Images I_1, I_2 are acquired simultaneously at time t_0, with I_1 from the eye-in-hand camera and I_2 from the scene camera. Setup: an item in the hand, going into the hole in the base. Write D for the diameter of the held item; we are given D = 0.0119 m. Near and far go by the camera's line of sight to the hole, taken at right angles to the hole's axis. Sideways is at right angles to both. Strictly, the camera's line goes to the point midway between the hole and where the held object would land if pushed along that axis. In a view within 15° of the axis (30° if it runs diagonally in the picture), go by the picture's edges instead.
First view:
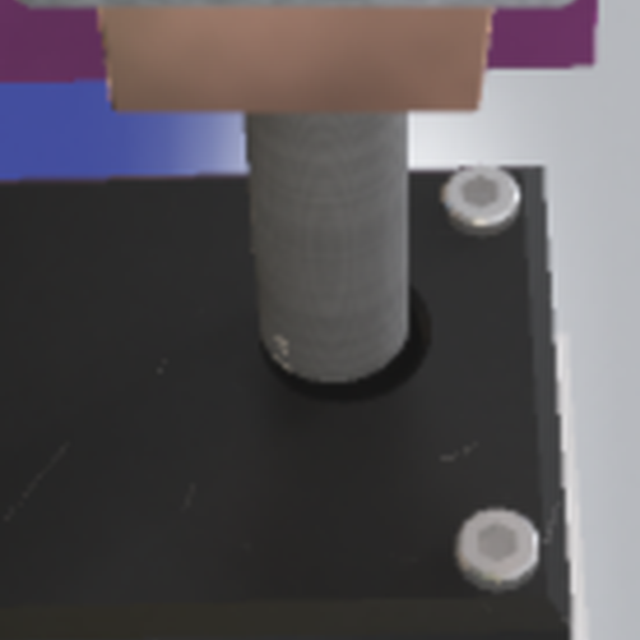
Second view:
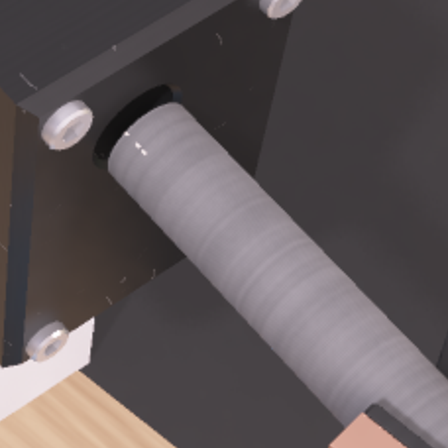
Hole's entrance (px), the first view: [344, 330]
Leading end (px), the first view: [334, 319]
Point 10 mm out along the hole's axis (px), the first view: [340, 259]
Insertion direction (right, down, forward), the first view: [0.05, 0.61, 0.79]
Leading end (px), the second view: [146, 140]
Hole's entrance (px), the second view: [137, 127]
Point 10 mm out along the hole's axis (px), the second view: [190, 183]
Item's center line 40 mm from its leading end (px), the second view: [370, 377]
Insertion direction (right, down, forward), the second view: [-0.60, -0.67, 0.43]
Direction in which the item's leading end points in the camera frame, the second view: [-0.60, -0.67, 0.44]
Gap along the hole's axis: 2 mm
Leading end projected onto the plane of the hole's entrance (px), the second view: [137, 130]
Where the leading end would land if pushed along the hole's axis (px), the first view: [334, 331]

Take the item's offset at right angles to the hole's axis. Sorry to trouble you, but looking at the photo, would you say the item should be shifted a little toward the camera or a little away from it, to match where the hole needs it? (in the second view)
toward

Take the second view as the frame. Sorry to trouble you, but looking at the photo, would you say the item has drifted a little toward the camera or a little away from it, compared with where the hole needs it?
away

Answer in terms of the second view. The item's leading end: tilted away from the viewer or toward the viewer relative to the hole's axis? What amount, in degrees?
Away, 1°

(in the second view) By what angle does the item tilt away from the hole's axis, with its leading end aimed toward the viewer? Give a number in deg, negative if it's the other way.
-1

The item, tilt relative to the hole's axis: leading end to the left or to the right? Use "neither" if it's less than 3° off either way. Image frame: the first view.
neither
